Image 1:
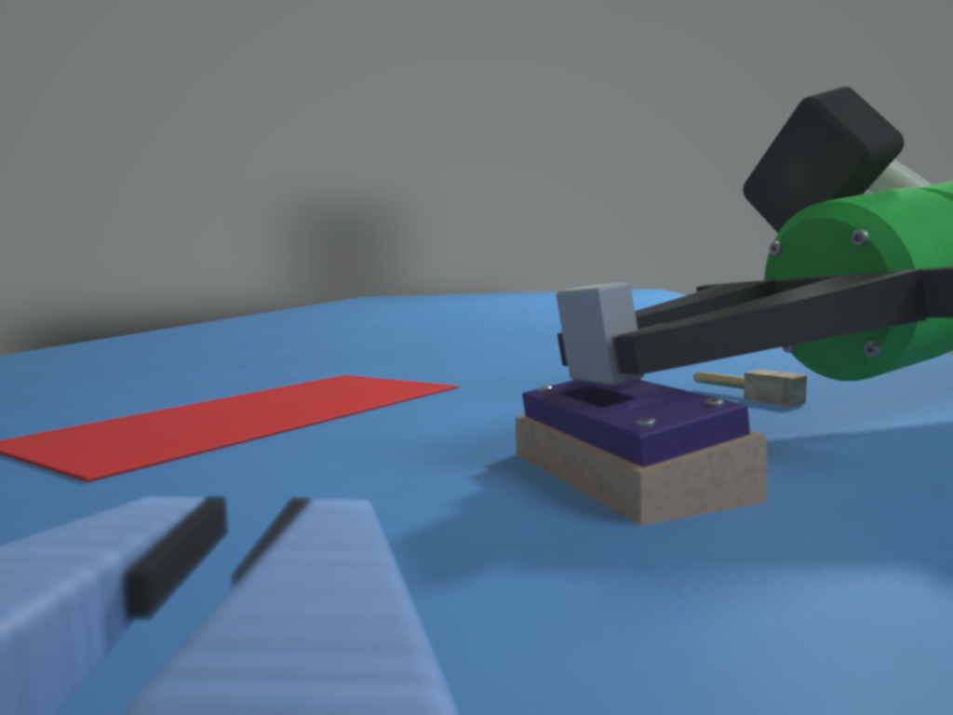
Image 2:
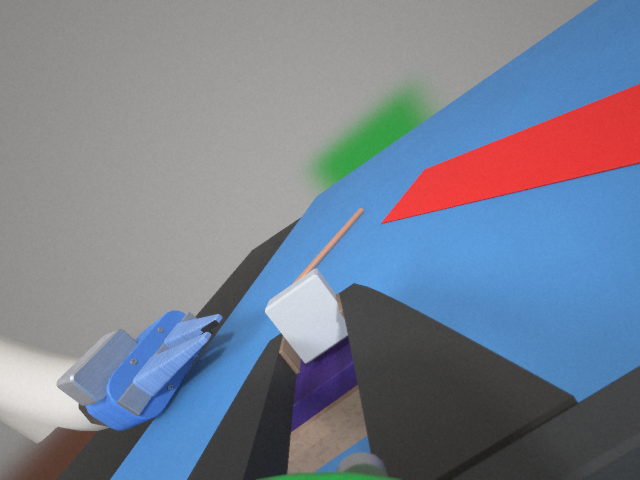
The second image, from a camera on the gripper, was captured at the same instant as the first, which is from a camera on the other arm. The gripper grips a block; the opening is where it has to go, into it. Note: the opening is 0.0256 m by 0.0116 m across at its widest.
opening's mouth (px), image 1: [596, 395]
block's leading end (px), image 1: [606, 379]
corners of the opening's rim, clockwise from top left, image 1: [558, 393], [591, 384], [638, 398], [602, 408]
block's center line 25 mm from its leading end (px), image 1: [592, 295]
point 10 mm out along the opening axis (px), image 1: [591, 362]
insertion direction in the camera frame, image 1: [0.16, 0.97, 0.19]
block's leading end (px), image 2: [331, 341]
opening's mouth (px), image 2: [337, 343]
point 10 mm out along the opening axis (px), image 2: [322, 326]
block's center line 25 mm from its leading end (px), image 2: [294, 292]
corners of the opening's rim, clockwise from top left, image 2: [313, 353], [360, 319], [363, 332], [313, 369]
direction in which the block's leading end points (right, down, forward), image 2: [0.58, 0.80, 0.13]
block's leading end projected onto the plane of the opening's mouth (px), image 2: [337, 348]
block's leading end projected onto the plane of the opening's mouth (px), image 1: [607, 392]
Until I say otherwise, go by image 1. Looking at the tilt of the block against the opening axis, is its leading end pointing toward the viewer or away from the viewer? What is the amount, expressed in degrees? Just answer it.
toward, 3°
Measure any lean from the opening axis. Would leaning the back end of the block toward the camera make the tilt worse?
No
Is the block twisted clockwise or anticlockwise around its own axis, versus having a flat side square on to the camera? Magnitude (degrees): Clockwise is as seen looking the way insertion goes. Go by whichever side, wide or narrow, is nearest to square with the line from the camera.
anticlockwise, 31°
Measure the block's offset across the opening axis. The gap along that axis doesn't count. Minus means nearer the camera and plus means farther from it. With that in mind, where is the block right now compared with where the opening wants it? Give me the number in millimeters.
+1.7 mm
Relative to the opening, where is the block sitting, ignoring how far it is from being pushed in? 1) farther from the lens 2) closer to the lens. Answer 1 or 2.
1
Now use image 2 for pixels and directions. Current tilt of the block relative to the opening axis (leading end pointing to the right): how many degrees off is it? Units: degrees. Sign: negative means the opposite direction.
-3
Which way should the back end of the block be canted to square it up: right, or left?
It should be canted left.
